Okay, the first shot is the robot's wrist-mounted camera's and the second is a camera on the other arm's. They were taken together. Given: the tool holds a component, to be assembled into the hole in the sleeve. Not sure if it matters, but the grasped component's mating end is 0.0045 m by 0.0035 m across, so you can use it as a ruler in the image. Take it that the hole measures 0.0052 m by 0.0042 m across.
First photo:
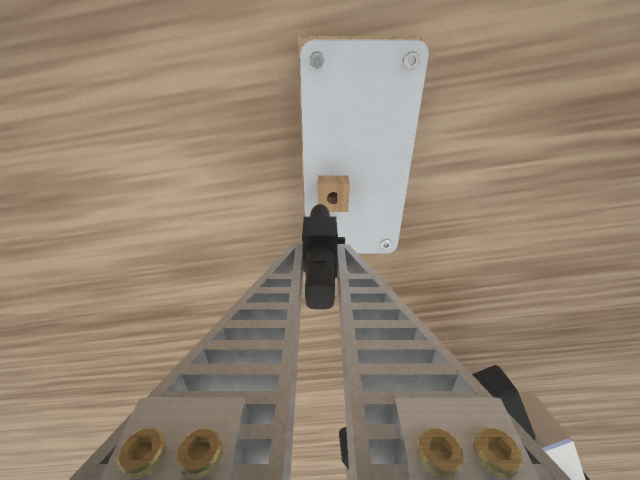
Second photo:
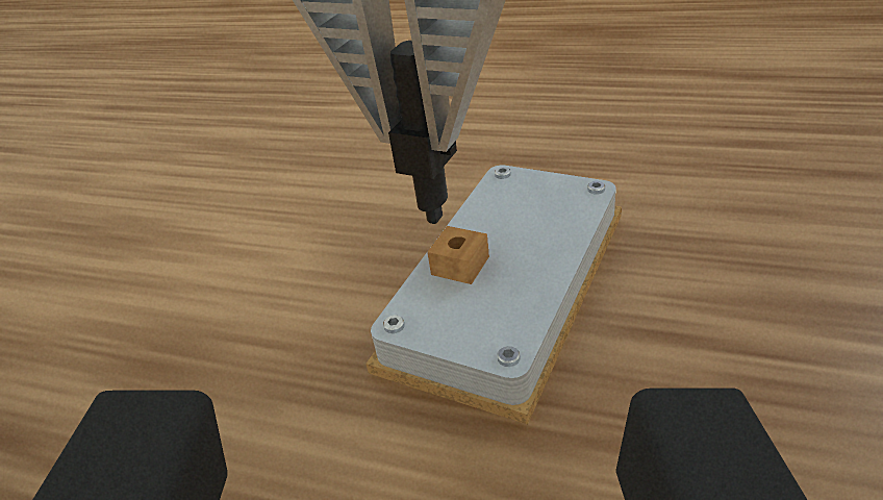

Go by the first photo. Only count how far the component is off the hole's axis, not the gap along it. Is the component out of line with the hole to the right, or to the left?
left
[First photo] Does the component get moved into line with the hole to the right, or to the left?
right
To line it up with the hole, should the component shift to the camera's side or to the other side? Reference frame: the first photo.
the camera's side
